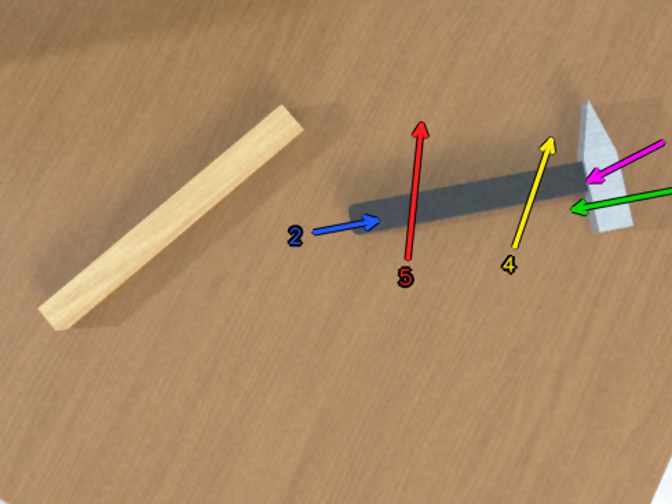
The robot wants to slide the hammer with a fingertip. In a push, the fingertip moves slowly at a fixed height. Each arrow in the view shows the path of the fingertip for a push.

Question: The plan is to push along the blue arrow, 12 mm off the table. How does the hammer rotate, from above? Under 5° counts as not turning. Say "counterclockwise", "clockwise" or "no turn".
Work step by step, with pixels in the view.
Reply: The push goes from [314, 232] to [376, 220].
In the view, it goes mostly right.
The center of mass is at [586, 180].
The push's line passes through the center of mass.
Pushing right, through the center of mass, slides it with almost no turn.
Answer: no turn
